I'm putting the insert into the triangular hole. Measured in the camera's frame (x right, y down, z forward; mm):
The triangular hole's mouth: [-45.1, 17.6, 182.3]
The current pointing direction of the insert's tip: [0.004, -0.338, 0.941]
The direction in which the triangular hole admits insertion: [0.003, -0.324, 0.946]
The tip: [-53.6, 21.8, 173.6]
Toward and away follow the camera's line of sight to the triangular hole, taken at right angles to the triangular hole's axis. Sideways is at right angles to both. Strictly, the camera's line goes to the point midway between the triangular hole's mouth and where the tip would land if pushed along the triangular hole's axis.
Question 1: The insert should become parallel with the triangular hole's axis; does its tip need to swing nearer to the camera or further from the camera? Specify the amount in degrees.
further, 1 degree
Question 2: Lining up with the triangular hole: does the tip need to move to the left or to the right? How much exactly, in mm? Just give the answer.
right, 6.5 mm
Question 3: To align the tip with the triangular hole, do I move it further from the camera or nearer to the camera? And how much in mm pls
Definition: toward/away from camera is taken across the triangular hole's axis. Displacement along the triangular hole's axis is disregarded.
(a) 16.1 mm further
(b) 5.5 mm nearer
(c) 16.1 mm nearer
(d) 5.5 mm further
b
